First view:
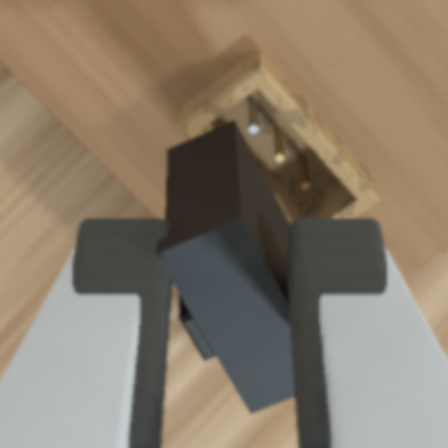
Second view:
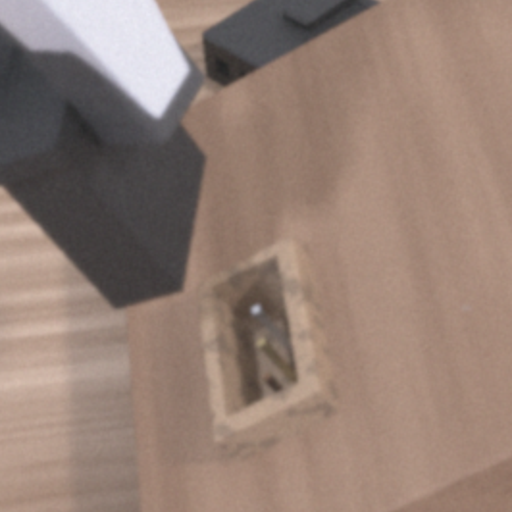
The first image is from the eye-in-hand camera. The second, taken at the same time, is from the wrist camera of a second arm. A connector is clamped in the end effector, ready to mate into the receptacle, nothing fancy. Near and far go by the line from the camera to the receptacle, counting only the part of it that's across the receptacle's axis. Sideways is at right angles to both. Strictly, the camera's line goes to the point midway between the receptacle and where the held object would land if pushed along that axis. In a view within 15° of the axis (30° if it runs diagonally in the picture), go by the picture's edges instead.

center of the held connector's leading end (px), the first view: (238, 201)
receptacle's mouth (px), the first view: (280, 165)
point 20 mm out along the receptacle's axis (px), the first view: (287, 278)
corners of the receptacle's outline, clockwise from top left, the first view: (199, 130), (257, 87), (358, 199), (301, 238)
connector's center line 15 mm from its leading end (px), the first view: (244, 291)
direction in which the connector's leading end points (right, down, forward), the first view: [-0.03, -0.45, 0.89]
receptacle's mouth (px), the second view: (252, 332)
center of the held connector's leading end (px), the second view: (164, 233)
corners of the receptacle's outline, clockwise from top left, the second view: (209, 287), (276, 253), (299, 382), (226, 417)
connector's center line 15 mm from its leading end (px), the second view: (66, 117)
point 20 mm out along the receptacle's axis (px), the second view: (124, 194)
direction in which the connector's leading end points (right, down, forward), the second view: [0.43, 0.58, 0.69]
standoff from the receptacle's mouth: 11 mm
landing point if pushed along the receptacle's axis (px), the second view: (230, 306)
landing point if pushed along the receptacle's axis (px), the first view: (237, 144)
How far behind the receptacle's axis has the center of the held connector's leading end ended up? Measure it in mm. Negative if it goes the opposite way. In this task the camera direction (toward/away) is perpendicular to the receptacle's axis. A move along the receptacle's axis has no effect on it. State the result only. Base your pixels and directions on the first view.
-3
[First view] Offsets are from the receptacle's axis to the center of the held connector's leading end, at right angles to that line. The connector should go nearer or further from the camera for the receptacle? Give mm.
Further, 3 mm.
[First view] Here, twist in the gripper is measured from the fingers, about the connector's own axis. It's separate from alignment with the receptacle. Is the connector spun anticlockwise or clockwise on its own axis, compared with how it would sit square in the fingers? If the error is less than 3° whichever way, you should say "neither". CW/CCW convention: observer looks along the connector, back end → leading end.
anticlockwise
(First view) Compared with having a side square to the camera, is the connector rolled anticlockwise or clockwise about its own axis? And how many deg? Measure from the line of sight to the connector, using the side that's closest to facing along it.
anticlockwise, 22°
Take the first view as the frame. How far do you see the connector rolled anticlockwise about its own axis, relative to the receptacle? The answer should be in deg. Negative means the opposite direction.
-14
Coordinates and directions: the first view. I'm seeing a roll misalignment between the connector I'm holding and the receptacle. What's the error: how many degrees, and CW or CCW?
14° CW
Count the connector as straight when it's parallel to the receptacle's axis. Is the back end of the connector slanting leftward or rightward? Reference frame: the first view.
It slants rightward.
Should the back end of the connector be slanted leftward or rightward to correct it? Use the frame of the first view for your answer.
It should be slanted leftward.
